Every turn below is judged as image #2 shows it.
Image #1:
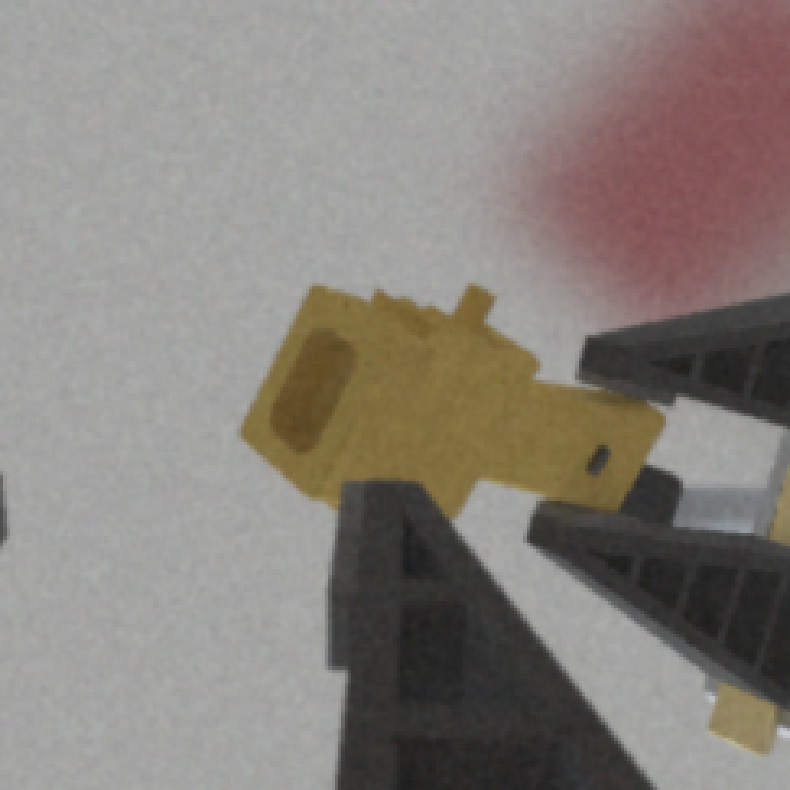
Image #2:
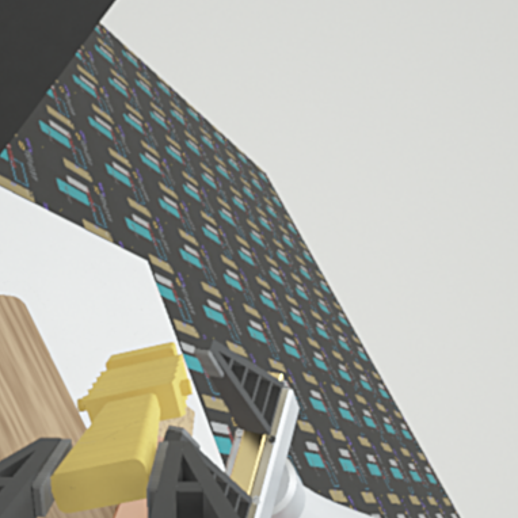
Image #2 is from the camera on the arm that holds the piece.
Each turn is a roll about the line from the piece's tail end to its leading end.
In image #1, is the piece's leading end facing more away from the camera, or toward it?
toward
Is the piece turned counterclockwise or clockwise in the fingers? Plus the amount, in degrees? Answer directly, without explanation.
counterclockwise, 14°
